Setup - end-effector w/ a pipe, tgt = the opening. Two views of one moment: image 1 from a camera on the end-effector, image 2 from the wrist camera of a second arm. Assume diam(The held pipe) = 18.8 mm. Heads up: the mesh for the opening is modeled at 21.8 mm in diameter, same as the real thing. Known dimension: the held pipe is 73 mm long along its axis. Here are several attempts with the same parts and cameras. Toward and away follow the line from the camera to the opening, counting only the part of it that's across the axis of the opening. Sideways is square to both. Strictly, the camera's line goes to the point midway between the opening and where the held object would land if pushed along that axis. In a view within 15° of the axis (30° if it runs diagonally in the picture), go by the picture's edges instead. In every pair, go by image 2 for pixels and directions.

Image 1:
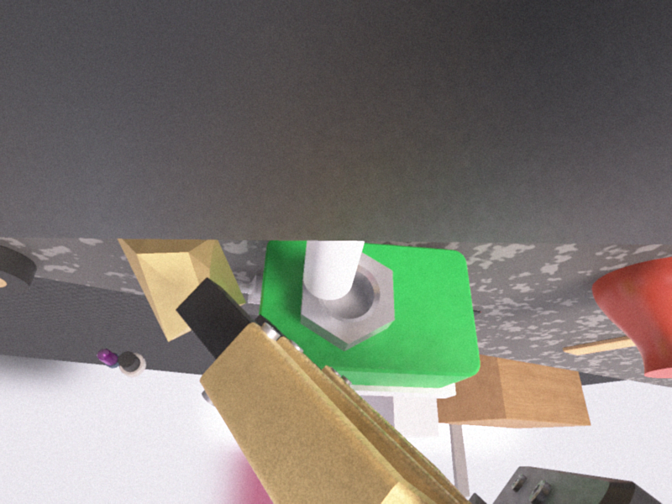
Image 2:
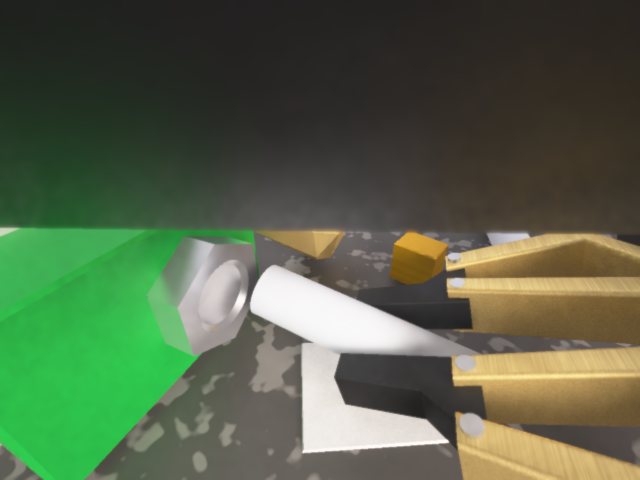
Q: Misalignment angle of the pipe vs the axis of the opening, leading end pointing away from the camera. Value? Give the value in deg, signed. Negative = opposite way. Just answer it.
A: -7

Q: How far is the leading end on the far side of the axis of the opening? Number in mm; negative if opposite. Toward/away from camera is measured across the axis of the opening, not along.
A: 7.0

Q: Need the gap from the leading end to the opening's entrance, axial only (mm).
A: 9.9 mm

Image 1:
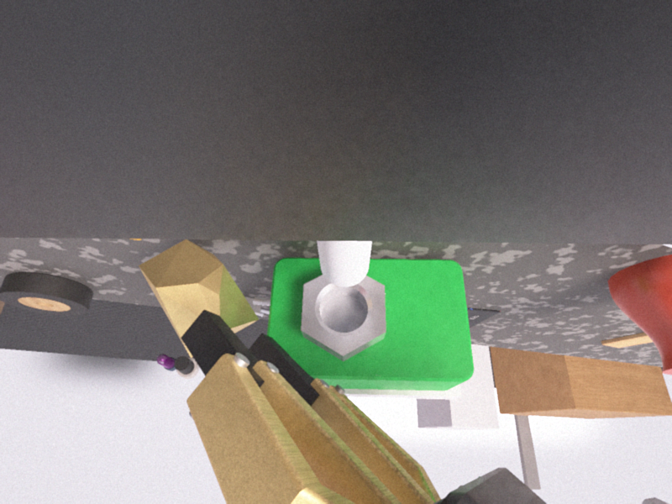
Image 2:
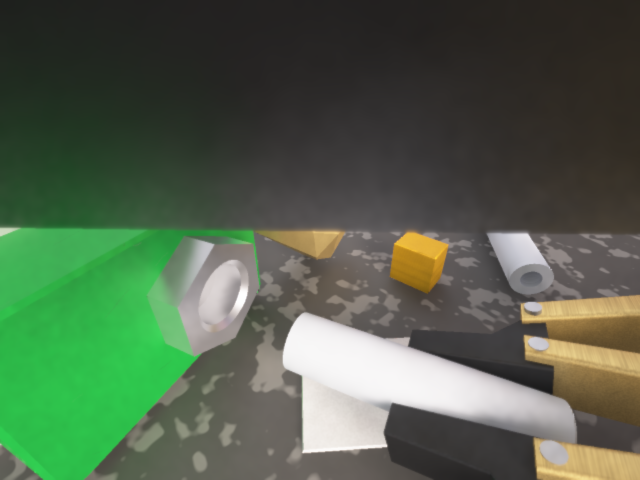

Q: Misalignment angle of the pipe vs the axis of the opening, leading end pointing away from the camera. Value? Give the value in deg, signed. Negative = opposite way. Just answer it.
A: 0

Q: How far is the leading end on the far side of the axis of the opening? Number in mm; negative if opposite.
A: 6.7

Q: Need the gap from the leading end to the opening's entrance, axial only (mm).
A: 28.1 mm
